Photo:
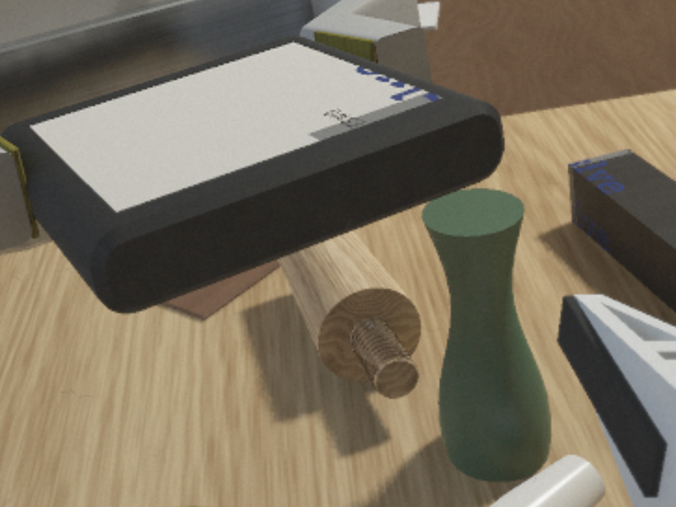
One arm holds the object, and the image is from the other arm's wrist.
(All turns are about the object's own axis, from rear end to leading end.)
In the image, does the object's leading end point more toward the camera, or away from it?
toward
